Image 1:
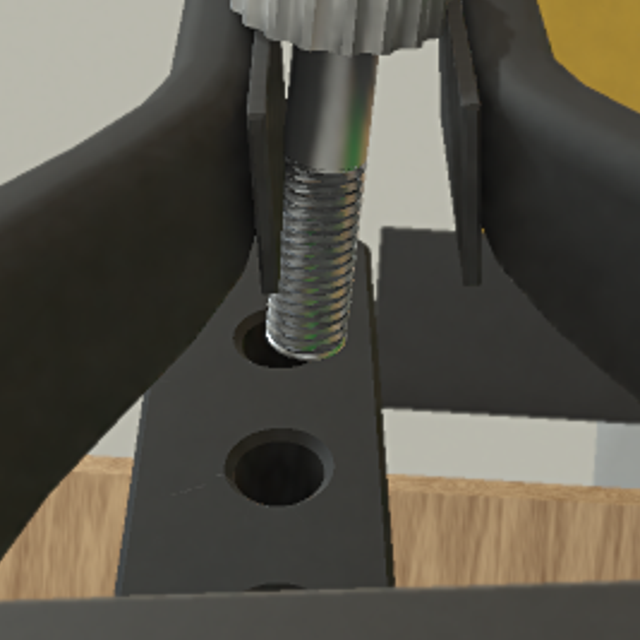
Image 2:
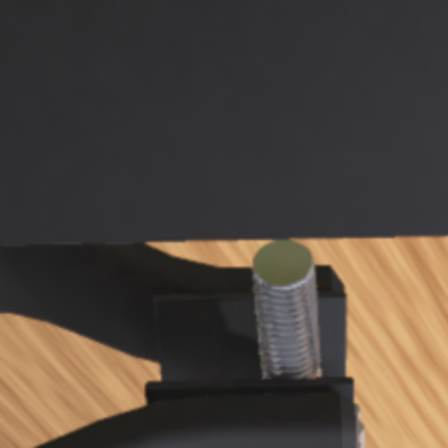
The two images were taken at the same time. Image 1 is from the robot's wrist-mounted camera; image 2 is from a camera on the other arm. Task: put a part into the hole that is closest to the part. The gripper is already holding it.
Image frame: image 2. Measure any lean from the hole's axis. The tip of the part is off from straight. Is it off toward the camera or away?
toward
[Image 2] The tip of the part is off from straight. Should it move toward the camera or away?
away
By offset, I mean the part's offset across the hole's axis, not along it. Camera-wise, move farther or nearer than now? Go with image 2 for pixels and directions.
Nearer
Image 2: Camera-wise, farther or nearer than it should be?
Farther
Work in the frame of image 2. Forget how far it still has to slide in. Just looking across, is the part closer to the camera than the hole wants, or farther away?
farther away
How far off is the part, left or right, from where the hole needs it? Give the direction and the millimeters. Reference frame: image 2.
4.1 mm left
